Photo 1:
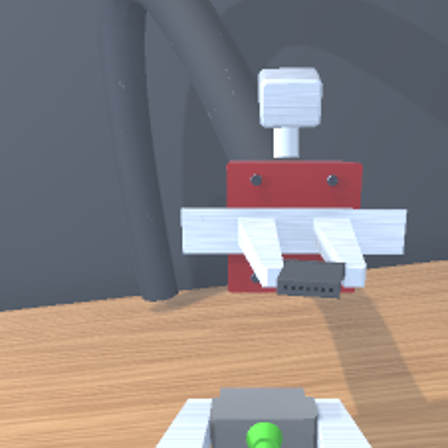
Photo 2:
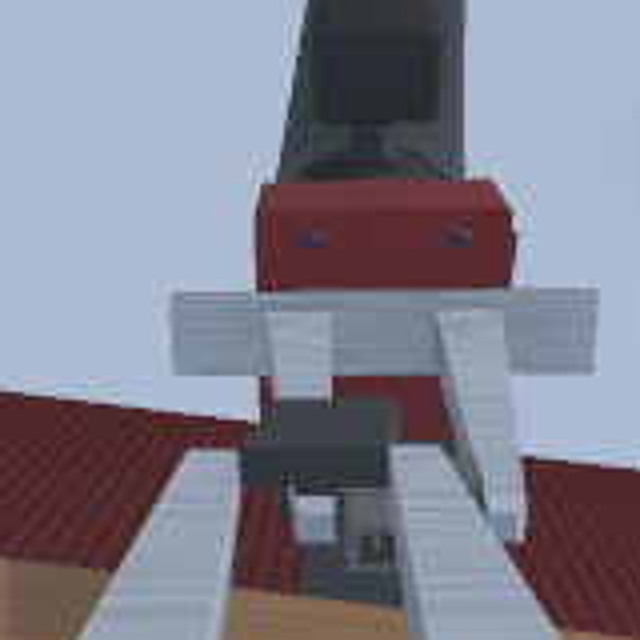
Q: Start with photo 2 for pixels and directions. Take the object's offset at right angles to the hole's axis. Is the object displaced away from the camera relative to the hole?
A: No
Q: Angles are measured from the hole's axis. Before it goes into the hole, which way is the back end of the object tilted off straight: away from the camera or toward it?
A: The back end is tilted 6.3° toward the camera.
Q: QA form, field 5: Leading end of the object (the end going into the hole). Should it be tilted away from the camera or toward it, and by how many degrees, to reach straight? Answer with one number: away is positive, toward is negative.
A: -6.3°
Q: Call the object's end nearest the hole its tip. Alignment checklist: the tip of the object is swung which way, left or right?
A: right
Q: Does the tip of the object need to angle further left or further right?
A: Further left
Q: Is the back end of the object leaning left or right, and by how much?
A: Left, 8.5°
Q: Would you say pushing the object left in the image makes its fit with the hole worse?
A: Yes
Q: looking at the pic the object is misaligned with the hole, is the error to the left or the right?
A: to the left
